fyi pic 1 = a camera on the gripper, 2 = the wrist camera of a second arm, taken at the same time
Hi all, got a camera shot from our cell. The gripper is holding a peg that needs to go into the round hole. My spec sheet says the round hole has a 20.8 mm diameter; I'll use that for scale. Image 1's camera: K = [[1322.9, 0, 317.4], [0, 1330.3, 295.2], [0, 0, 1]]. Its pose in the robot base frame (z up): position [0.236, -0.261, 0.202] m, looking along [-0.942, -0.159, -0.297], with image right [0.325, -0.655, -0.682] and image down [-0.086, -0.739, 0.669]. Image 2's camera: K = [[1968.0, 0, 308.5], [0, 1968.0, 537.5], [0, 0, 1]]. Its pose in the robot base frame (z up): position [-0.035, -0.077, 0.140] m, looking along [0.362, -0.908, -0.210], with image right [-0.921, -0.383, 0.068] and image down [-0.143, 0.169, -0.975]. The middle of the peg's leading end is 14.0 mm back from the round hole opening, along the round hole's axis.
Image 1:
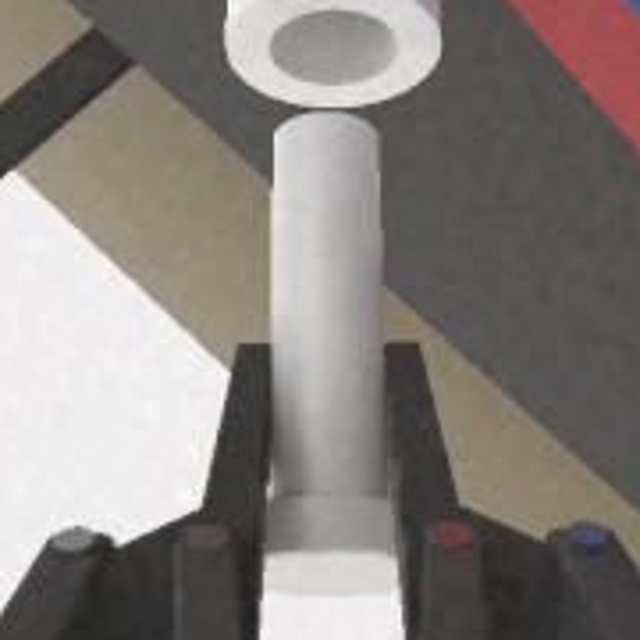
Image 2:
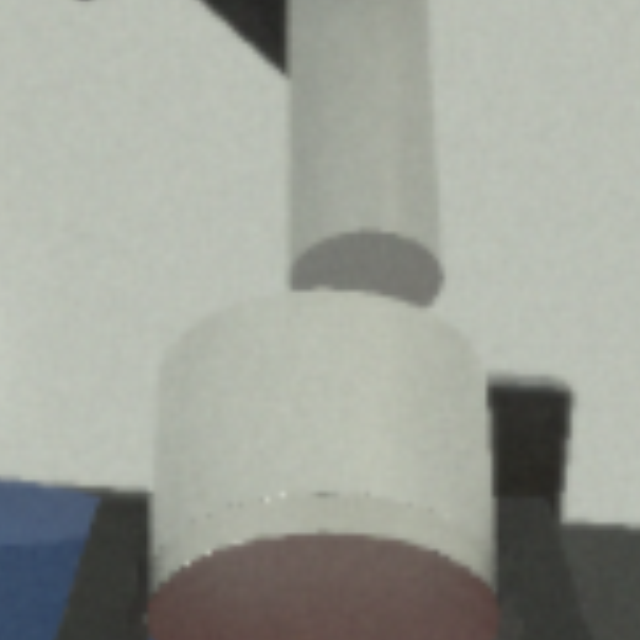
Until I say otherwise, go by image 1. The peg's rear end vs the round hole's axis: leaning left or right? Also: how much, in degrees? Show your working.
Tip at (325, 140)
50 mm back along its center line: (329, 441)
If it were straight, that would be at (329, 442)
The difference has a component of 0.2 px left
At about 6.95 px/mm, that's 0.2 / 6.95 = 0.0 mm
Its rear end leans asin(0.0 / 50) = 0° that way
=> 0 deg
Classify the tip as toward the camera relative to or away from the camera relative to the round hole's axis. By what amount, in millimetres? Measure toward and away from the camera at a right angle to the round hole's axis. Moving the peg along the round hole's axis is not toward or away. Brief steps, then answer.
Image 1: tip at (325, 140), round hole at (333, 49)
Image 2: tip at (365, 281), round hole at (321, 392)
Let g be the gap along the axis, d the offset away from image 1's camera, and s the offset to the right in image 1
s ≈ -1.5 mm
In image 1 it looks 14.2 mm out along the axis: 0.82 g + 0.57 d = 14.2
In image 2 it looks 4.9 mm across the axis (right is positive): 0.99 d - 0.12 s = 4.9
Solving: g = 14.0 mm, d = 4.8 mm
=> away, 4.8 mm
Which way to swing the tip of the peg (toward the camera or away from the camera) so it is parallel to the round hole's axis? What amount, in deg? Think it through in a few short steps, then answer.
If it were straight, the peg would be seen about 59° from end-on
It's seen about 59° from end-on
Its rear end leans 59 - 59 = 0°
=> 0 deg
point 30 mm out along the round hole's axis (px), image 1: (336, 215)
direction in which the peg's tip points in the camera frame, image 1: [-0.01, -0.91, 0.41]
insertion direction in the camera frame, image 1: [-0.01, -0.91, 0.41]
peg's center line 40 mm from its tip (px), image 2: (359, 15)
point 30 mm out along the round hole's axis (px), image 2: (320, 174)
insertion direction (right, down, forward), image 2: [0.00, 0.86, -0.52]
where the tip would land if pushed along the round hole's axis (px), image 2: (368, 386)
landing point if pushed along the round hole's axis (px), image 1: (324, 66)
